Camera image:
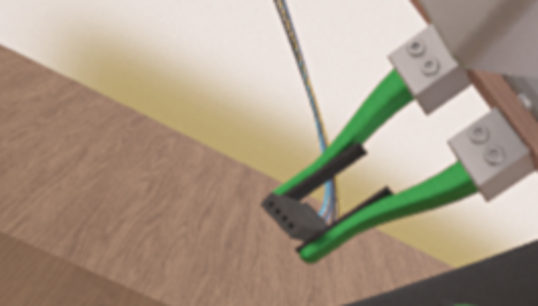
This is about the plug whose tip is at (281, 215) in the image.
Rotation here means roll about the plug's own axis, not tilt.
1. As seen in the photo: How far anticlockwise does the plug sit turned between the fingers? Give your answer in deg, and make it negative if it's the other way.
11
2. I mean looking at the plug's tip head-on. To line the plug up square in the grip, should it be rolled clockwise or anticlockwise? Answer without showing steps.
Clockwise
